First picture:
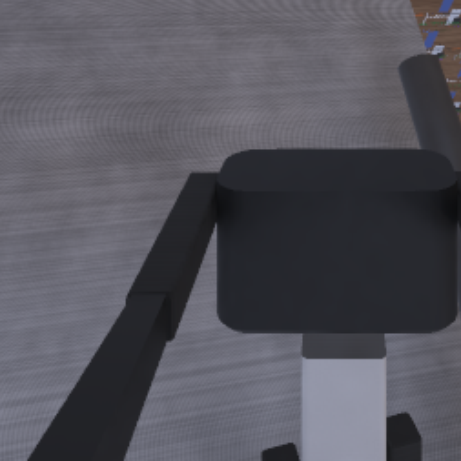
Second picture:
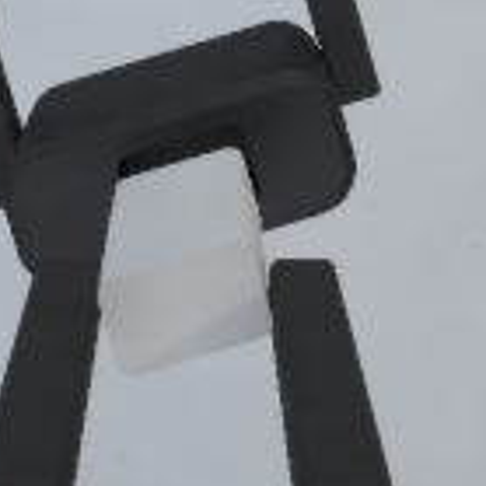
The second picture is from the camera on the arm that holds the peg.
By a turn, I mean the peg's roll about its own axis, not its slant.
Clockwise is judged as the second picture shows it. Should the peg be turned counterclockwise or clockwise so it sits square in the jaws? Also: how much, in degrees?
Clockwise, 17°
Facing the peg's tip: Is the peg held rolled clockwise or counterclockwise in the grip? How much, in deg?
Clockwise, 17°
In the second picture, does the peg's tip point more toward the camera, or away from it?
Away
